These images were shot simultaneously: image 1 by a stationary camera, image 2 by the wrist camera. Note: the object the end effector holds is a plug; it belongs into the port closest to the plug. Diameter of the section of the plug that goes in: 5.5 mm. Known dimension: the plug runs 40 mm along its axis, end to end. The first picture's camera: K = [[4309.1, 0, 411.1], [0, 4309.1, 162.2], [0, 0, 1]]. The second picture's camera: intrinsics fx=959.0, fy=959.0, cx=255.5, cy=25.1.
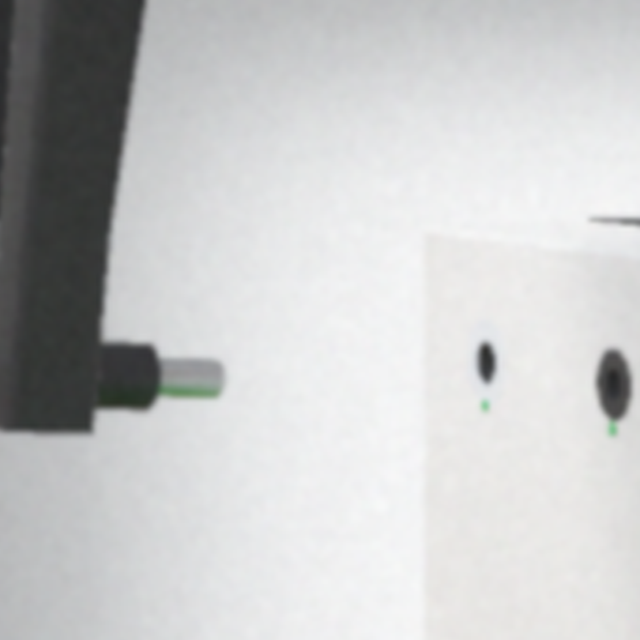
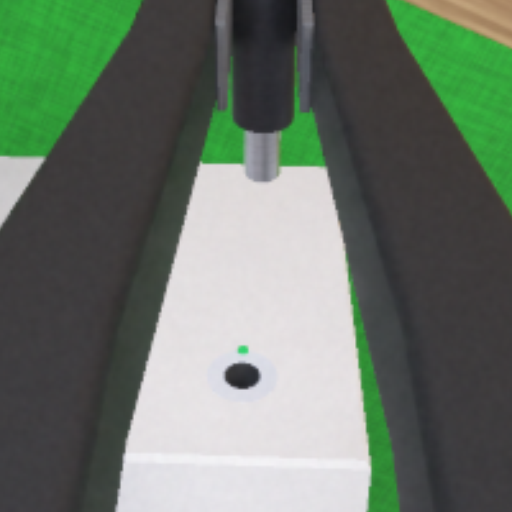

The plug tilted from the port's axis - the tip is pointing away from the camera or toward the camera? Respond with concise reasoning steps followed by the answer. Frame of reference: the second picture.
Tip at (262, 176)
20 mm back along its center line: (263, 63)
If it were straight, that would be at (266, 59)
The difference has a component of 4.0 px toward the camera
At about 2.93 px/mm, that's 4.0 / 2.93 = 1.4 mm
Its rear end leans asin(1.4 / 20) = 4° that way, so its tip points away from the camera
Answer: away
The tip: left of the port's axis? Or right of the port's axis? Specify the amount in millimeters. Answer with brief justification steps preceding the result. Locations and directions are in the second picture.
Tip at (262, 176), port at (242, 375)
Gap along the axis ≈ 39.3 mm
Pushed straight in, it lands at (254, 372)
Its miss has a component of 12.4 px right
Scale that way ≈ 5.84 px/mm
Offset = 12.4 / 5.84 = 2.1 mm
Answer: right, 2.1 mm
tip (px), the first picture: (221, 379)
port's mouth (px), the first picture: (486, 362)
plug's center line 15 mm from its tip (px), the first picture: (119, 376)
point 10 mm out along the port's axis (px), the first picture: (422, 365)
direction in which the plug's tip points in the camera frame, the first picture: [0.88, 0.05, 0.47]
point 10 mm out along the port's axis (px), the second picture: (243, 329)
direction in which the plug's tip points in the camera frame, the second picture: [-0.01, 0.89, 0.46]
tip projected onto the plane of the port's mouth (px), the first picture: (479, 367)
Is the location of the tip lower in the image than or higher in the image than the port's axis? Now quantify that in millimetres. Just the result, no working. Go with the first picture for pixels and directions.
lower, 0.7 mm
